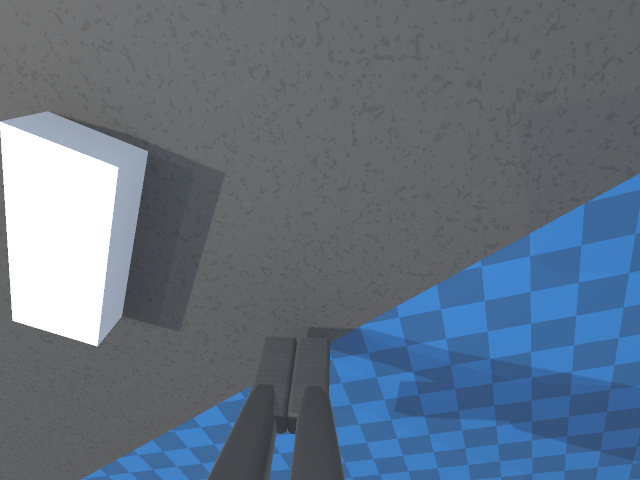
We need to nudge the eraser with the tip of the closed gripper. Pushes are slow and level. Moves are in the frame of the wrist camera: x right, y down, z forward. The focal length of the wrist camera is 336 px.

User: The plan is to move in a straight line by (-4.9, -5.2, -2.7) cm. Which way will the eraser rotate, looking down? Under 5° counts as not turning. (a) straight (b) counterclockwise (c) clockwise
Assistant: b
